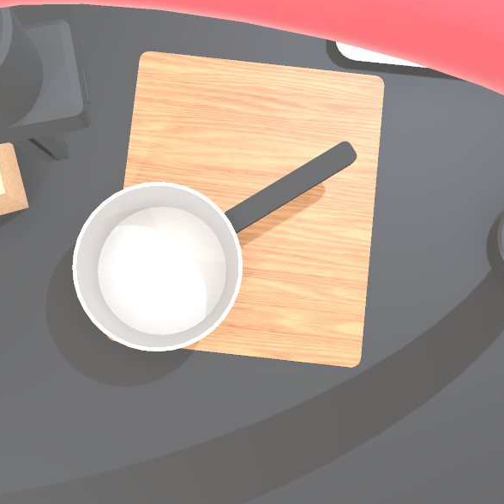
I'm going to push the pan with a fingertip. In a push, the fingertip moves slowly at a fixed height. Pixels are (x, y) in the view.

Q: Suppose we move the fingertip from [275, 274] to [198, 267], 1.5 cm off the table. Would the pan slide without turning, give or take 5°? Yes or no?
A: Yes
